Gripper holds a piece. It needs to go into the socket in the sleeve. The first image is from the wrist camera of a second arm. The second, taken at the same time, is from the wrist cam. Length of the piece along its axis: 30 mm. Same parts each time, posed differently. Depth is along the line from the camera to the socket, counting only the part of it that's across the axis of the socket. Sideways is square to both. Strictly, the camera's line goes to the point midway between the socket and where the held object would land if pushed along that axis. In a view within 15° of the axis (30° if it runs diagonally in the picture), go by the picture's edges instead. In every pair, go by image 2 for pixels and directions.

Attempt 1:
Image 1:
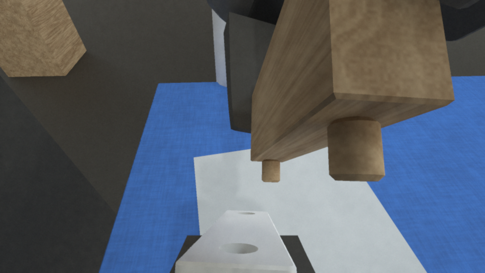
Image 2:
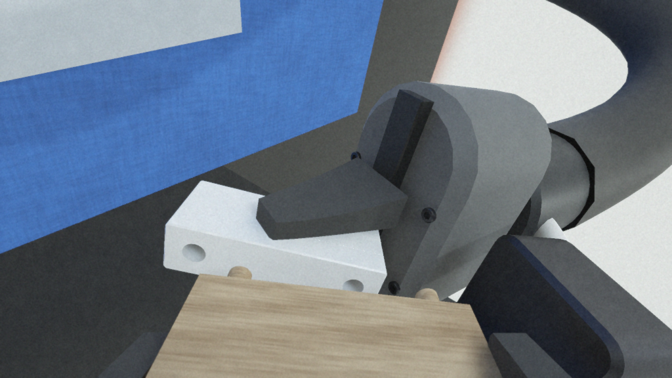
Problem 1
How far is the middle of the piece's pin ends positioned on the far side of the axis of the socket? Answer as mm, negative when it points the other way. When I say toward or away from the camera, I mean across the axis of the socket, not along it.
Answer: -8.0

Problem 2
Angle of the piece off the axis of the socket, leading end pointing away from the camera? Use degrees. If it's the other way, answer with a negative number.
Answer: 0

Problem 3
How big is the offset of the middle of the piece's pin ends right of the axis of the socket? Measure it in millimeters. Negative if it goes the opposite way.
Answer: 15.7

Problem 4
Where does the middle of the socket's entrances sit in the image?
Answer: (276, 270)

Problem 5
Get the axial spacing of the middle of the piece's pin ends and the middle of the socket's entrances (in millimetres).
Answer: 10.8

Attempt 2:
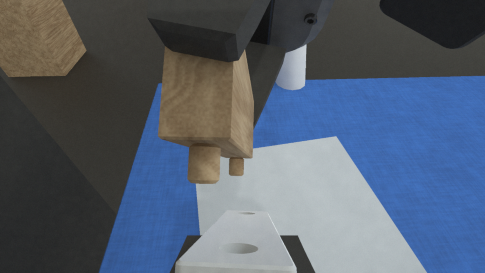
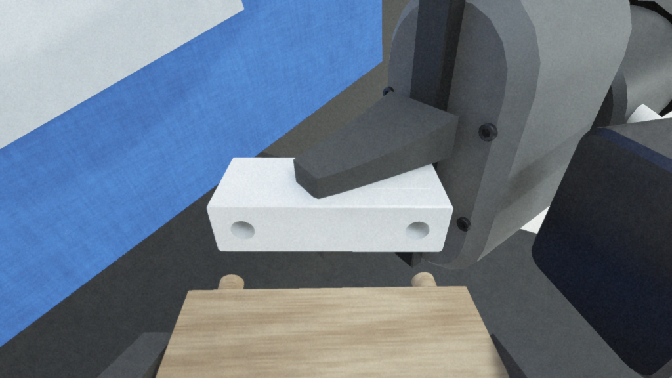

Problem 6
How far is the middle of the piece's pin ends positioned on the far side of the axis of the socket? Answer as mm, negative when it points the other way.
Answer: 5.2

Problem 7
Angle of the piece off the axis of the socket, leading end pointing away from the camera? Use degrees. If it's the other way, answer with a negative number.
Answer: 0

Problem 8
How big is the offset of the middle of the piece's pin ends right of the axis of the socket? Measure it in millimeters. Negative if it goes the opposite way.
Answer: 0.1

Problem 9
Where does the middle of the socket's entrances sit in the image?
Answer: (330, 230)

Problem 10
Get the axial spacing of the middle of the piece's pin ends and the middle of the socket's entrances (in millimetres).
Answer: 11.4

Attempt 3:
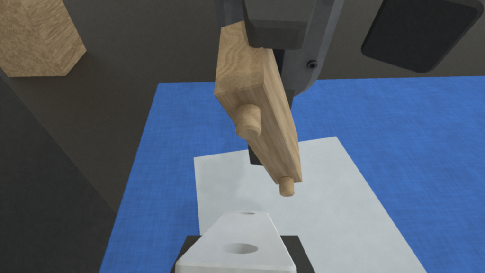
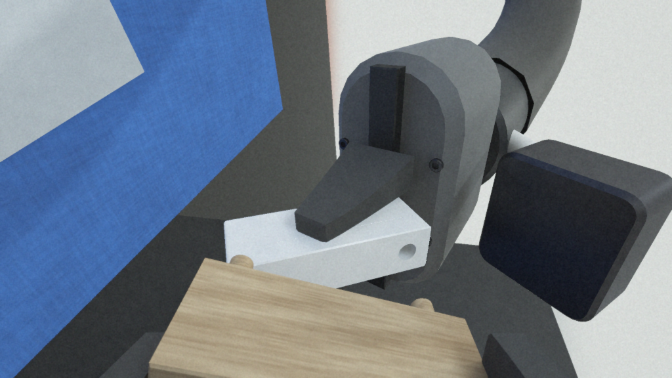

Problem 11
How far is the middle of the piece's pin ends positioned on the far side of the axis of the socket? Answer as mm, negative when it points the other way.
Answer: -9.4

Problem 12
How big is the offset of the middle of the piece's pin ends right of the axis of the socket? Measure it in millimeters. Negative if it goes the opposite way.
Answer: -2.8

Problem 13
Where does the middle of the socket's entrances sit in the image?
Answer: (339, 268)

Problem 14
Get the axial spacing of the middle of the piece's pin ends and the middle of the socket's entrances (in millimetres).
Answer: 13.4
